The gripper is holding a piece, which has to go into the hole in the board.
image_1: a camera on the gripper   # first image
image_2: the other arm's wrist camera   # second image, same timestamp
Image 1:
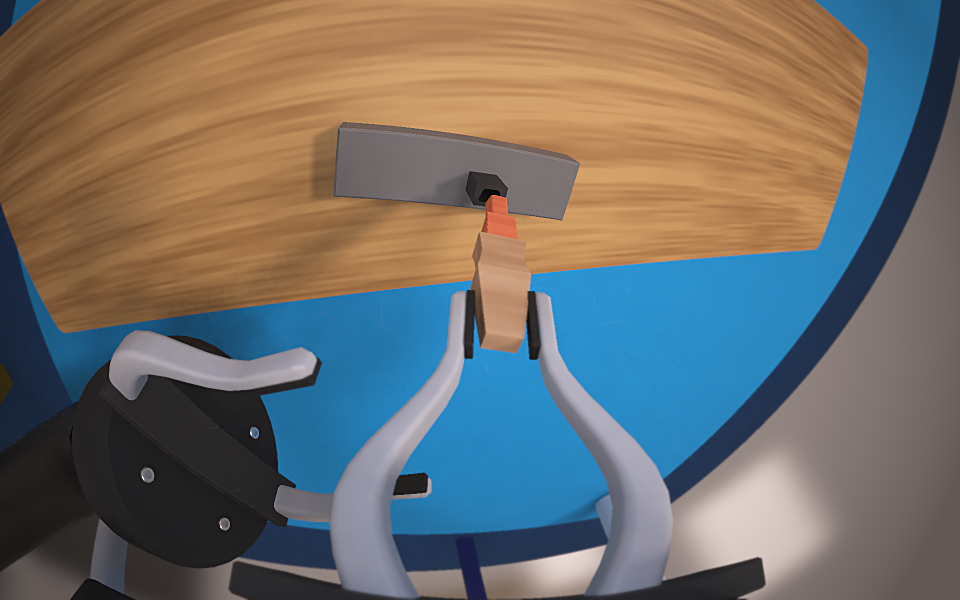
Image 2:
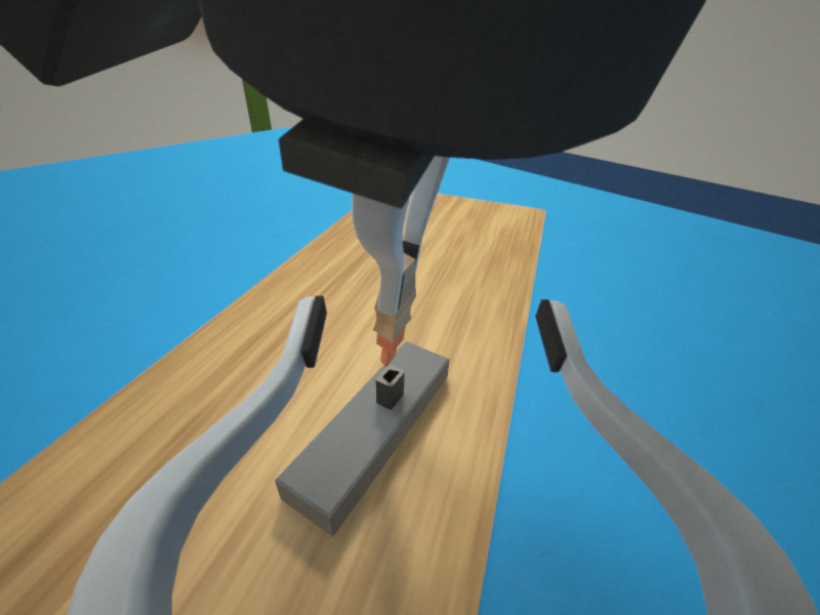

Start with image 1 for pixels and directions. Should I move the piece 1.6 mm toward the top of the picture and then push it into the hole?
No. That move goes the wrong way. Swing the piece's back end 13 degrees to the right and 10 degrees toward the top of the picture, pivoting on its leading end. Shift the piece 1.6 mm toward the bottom of the picture. Then guide it straight in.
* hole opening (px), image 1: [490, 196]
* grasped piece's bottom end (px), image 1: [497, 201]
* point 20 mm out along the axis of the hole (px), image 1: [504, 217]
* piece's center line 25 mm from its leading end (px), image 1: [499, 245]
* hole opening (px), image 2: [390, 375]
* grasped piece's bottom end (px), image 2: [387, 359]
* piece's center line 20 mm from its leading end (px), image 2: [391, 333]
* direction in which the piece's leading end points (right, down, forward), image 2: [-0.12, 0.62, 0.77]
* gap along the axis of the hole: 9.4 mm
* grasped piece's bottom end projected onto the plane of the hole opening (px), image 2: [387, 374]
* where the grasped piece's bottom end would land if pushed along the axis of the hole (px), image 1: [491, 192]
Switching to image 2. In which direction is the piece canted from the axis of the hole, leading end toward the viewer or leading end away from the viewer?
away
